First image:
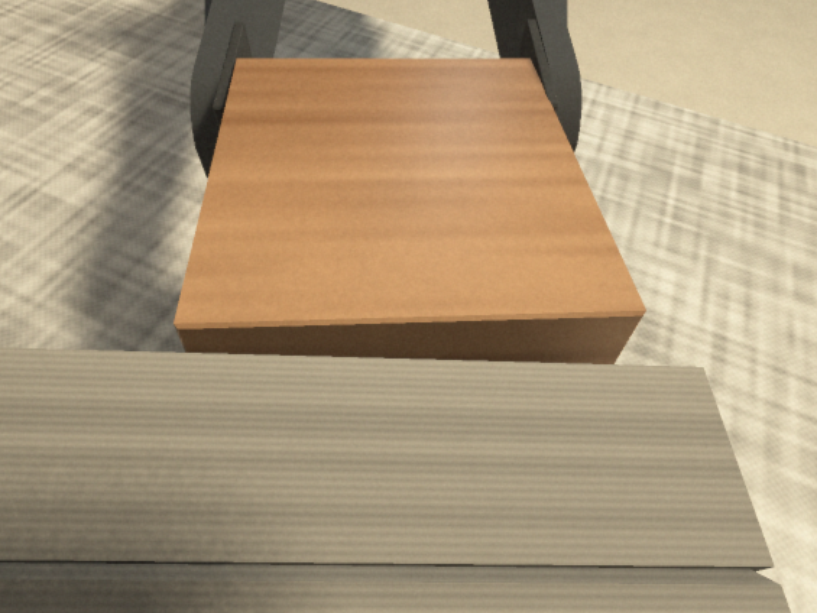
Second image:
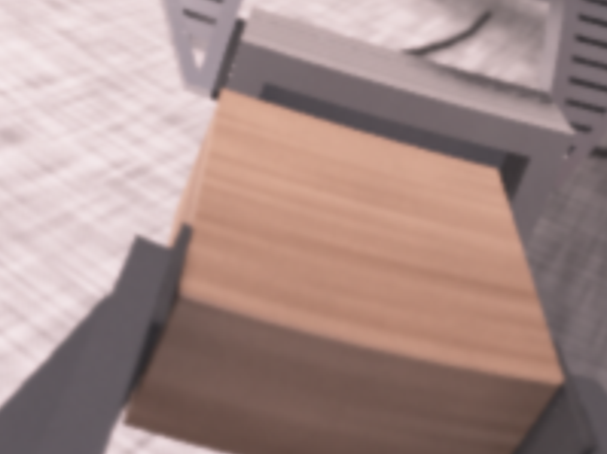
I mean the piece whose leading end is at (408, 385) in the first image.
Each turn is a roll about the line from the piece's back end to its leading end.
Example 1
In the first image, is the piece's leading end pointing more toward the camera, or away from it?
toward
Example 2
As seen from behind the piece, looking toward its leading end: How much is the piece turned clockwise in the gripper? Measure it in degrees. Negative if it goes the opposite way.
-2.3
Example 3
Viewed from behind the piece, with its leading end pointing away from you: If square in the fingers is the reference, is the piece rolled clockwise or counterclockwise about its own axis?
counterclockwise
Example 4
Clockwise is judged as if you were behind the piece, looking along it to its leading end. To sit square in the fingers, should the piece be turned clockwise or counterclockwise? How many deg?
2.3° clockwise
